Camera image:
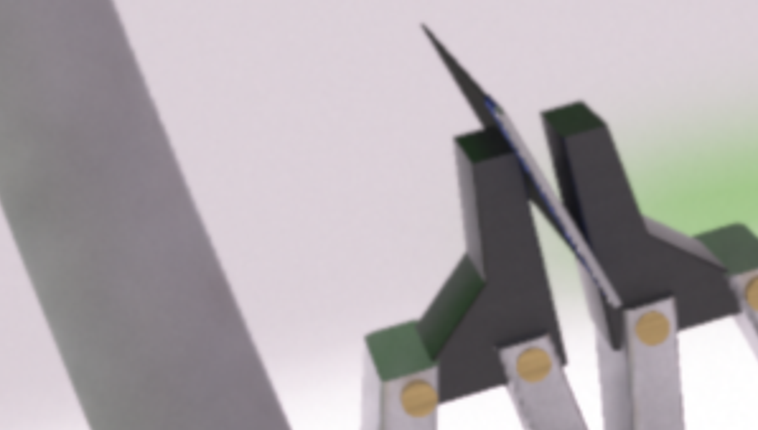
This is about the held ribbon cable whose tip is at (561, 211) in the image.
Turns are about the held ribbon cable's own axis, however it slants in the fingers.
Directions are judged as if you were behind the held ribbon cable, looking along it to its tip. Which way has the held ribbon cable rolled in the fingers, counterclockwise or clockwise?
Clockwise
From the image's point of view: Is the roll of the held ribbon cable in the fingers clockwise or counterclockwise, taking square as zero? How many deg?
Counterclockwise, 17°
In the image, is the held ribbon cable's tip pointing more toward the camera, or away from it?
Toward
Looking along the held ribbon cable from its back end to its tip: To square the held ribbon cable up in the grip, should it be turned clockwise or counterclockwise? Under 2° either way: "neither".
Counterclockwise
